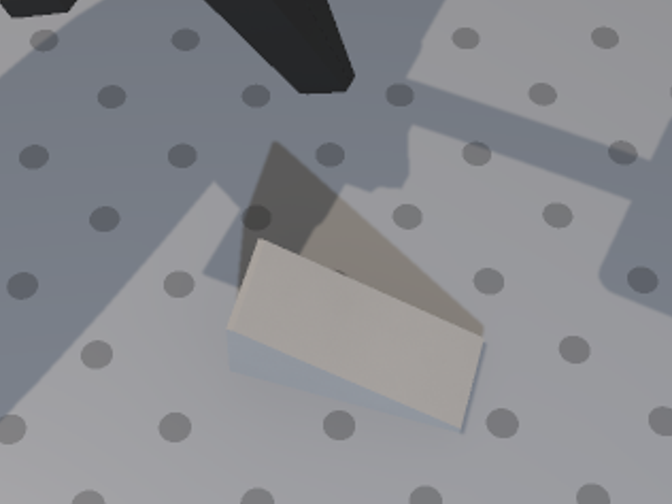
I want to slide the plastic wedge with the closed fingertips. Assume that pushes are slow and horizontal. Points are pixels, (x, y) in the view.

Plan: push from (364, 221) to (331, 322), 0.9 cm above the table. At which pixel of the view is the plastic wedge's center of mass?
(328, 334)

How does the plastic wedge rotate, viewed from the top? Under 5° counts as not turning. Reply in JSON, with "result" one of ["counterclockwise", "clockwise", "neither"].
{"result": "neither"}
